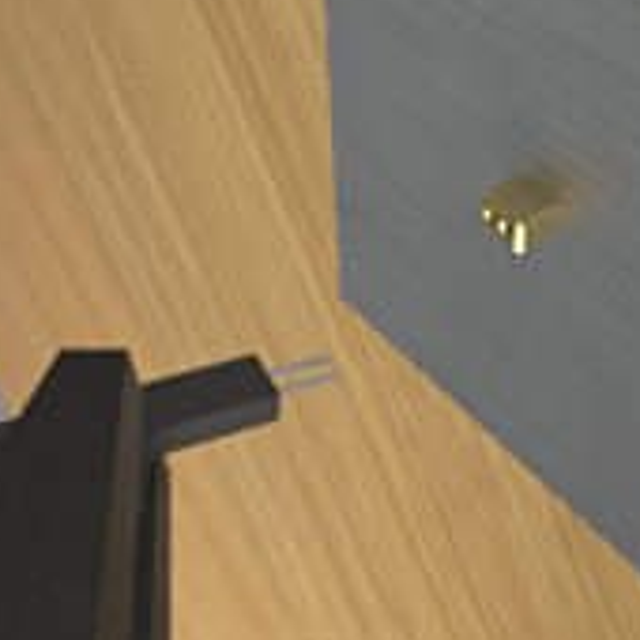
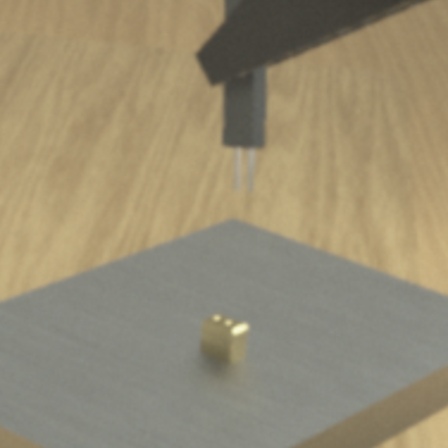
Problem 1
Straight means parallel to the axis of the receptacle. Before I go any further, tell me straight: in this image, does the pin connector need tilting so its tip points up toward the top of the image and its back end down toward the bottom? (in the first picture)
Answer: Yes
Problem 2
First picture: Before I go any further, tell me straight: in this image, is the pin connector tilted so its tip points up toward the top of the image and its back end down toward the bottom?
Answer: No
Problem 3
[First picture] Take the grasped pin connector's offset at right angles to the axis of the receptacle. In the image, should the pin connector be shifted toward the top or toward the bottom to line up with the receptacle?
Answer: Toward the top
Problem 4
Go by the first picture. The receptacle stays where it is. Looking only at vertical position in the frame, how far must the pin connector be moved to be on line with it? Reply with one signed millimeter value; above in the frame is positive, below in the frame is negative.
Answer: +4.5 mm
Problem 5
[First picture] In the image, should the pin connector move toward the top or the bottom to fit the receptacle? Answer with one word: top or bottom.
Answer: top
